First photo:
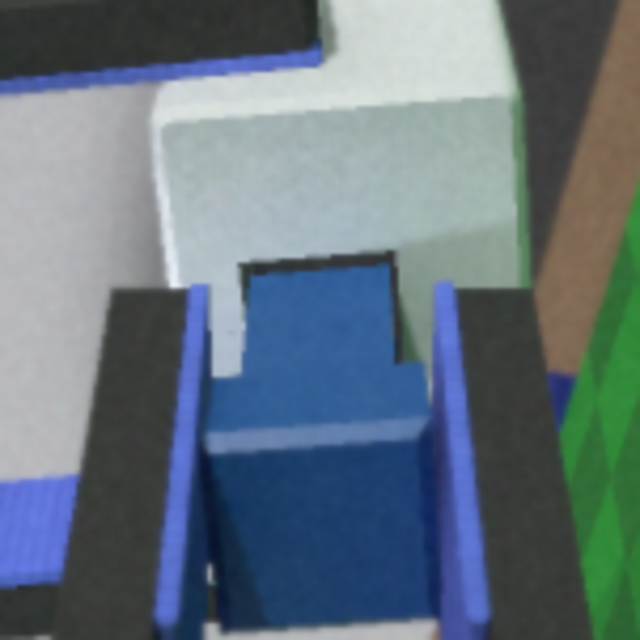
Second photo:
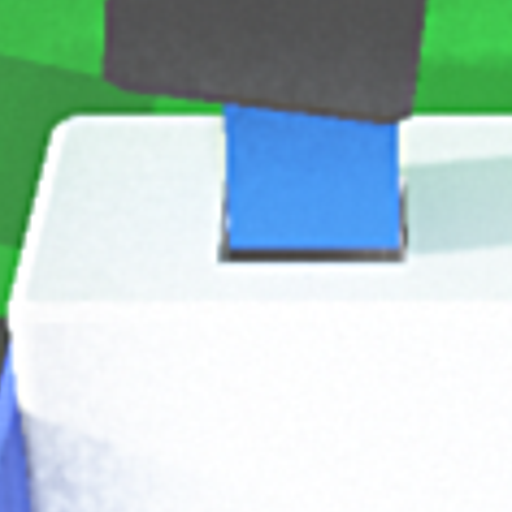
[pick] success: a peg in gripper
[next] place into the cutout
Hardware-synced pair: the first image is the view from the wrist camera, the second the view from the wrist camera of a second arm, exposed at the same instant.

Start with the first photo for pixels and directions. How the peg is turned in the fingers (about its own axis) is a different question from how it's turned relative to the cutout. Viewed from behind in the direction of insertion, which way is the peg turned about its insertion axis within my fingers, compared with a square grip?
Anticlockwise
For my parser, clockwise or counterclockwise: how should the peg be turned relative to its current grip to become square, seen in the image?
clockwise
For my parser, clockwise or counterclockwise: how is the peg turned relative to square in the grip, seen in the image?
counterclockwise
